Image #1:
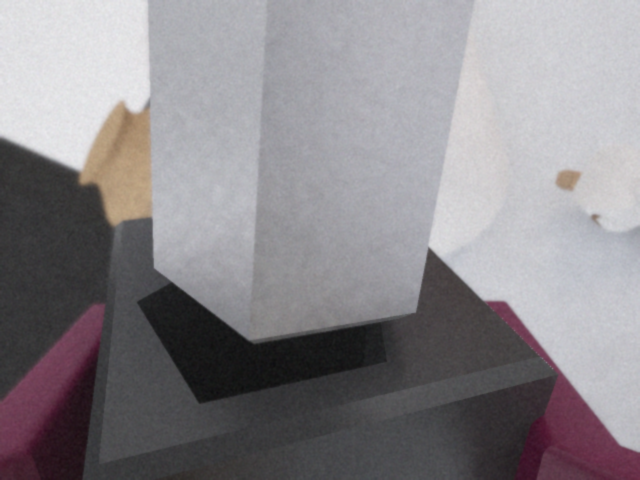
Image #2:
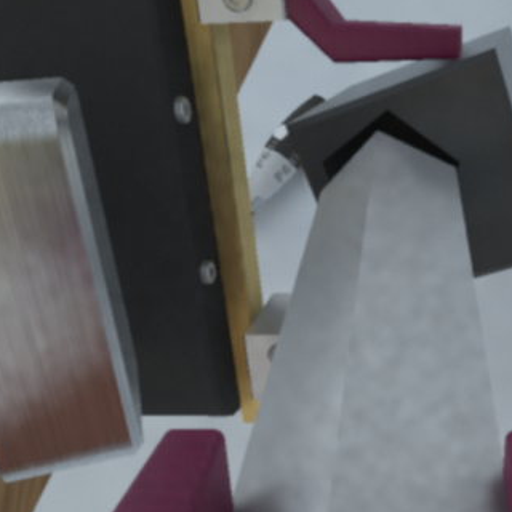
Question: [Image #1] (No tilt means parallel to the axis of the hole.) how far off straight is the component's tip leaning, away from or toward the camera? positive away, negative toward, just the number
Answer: -8.8°

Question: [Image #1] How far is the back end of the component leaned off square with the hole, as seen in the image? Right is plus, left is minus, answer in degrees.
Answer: 5.8°

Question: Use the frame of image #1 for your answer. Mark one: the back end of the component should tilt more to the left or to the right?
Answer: left

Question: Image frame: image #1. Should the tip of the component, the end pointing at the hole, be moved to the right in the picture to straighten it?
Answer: Yes

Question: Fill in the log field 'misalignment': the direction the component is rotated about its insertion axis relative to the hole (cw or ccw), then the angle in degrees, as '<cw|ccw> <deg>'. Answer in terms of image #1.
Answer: ccw 7.9

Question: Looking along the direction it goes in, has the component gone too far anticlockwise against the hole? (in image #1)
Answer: Yes

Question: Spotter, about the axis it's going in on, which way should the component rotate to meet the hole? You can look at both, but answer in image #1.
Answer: Clockwise

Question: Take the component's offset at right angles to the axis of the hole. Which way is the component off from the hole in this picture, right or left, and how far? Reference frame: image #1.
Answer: Right, 2.2 mm
